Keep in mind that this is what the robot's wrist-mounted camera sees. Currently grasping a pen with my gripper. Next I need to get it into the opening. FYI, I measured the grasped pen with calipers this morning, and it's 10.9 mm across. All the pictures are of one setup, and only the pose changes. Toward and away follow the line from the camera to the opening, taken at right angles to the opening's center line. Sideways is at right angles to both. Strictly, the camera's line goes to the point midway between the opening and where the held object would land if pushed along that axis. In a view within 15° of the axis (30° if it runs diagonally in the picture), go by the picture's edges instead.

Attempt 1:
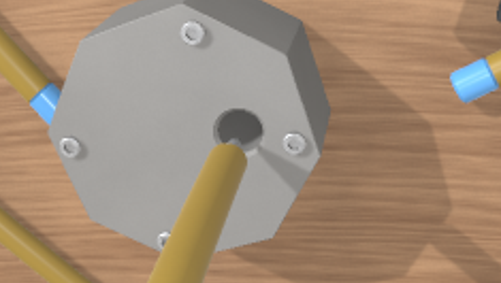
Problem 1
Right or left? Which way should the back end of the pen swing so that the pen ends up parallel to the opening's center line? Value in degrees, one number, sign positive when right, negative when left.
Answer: 0.0
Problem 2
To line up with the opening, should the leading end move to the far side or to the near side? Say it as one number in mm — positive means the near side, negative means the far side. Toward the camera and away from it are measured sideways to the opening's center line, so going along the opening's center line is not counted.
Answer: +0.3

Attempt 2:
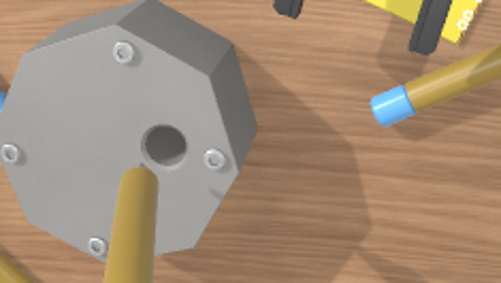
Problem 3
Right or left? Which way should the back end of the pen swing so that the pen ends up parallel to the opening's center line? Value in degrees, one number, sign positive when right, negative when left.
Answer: -14.3
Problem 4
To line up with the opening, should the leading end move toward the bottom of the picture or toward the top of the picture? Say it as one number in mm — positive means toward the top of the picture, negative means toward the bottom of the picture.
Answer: -1.1
